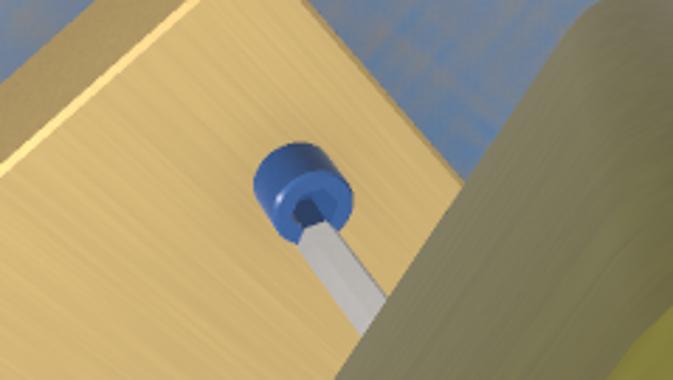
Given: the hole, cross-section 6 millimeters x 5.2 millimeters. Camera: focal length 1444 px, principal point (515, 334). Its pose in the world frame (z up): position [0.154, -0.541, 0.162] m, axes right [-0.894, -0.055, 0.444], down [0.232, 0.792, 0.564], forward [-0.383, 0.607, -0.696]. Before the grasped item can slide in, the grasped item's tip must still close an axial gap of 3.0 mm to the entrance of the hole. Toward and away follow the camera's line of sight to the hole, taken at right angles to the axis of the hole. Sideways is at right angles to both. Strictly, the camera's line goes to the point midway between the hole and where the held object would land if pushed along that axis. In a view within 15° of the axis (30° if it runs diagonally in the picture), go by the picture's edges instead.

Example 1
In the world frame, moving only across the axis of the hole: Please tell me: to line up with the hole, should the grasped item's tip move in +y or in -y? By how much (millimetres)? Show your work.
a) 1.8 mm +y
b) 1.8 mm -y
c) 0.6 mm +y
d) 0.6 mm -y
Move right ≈ 1.7 mm, along [-0.89, -0.45, 0.00]
Move away from the camera ≈ -1.2 mm, along [-0.45, 0.89, 0.00]
y: 1.7 × -0.45 + -1.2 × 0.89 = -1.8 mm
=> b
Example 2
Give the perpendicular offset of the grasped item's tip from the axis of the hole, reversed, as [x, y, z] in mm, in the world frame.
[-1.0, -1.8, 0.0]
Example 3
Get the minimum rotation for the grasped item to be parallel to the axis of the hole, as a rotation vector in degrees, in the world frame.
[7, 5, 0]
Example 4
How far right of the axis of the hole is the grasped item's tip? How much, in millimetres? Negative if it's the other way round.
-1.7
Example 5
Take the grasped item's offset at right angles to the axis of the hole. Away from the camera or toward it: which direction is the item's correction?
Toward the camera.
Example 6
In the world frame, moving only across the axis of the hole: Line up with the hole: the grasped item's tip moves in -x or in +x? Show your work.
Move right ≈ 1.7 mm, along [-0.89, -0.45, 0.00]
Move away from the camera ≈ -1.2 mm, along [-0.45, 0.89, 0.00]
x: 1.7 × -0.89 + -1.2 × -0.45 = -1.0 mm
=> -x
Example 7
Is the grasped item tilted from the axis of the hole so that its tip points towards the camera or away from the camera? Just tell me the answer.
towards
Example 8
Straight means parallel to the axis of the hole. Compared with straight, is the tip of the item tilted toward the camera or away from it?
The tip is tilted 8° toward the camera.
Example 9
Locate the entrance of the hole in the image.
(314, 210)
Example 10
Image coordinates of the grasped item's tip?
(316, 237)
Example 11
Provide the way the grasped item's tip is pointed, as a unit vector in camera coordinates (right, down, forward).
[-0.52, -0.63, 0.58]
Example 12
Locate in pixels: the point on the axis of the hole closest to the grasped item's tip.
(323, 223)
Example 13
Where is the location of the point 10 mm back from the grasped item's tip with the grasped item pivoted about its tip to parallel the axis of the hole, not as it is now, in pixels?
(346, 283)
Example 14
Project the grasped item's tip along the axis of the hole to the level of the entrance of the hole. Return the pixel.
(307, 224)
